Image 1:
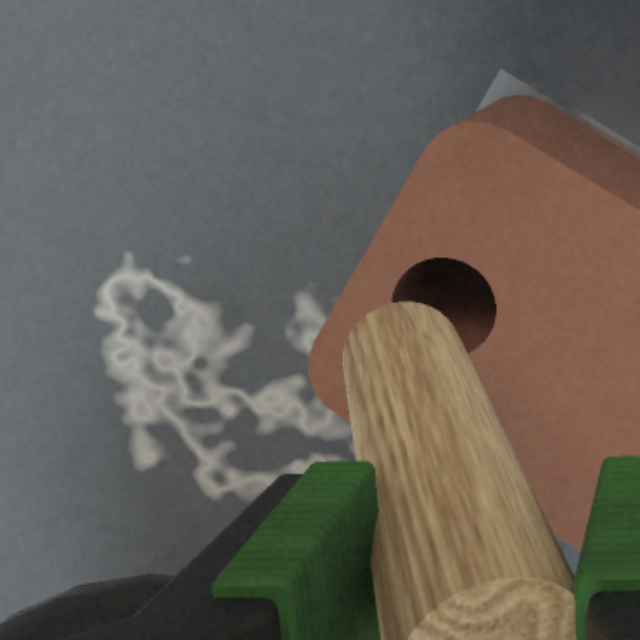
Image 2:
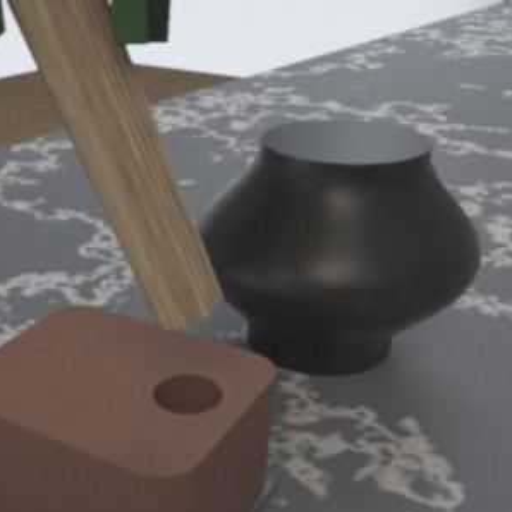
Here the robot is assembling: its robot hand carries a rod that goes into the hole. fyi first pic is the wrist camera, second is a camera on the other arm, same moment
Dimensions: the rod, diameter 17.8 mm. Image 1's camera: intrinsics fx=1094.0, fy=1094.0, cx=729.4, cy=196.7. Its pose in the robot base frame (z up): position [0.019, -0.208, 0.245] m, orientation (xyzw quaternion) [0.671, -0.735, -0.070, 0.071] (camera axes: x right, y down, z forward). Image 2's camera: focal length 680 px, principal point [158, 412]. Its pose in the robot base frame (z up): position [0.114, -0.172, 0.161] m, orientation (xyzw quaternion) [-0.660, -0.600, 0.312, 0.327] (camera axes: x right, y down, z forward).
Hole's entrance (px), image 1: [444, 308]
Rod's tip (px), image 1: [402, 356]
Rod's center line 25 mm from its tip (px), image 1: [420, 414]
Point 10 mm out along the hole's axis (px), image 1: [429, 325]
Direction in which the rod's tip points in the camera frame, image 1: [-0.37, -0.18, 0.91]
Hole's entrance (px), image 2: [187, 393]
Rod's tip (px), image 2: [188, 308]
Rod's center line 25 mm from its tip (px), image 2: [149, 216]
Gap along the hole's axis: 25.7 mm
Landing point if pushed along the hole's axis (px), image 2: [187, 393]
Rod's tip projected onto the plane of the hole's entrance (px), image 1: [443, 307]
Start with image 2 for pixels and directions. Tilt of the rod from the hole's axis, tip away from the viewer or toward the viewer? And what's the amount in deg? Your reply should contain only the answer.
Away, 1°
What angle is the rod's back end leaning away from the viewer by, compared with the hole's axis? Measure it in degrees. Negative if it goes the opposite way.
-1
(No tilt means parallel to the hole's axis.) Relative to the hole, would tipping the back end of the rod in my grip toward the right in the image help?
Yes
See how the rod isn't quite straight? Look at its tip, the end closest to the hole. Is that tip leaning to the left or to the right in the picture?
Right
